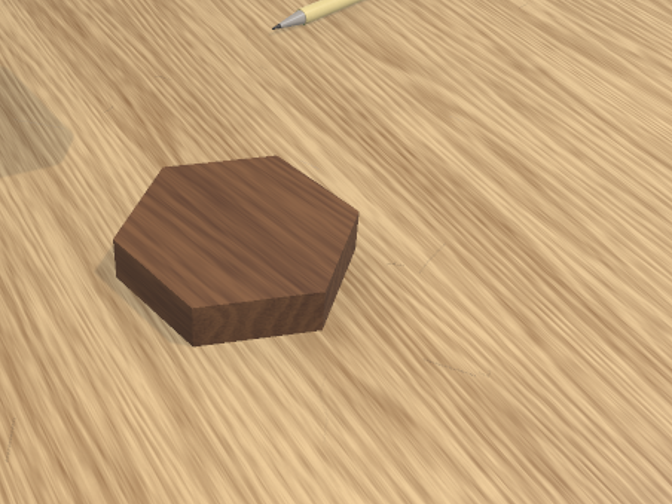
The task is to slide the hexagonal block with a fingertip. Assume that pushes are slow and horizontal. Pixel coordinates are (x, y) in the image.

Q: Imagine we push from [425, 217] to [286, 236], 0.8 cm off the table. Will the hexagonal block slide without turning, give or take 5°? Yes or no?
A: Yes
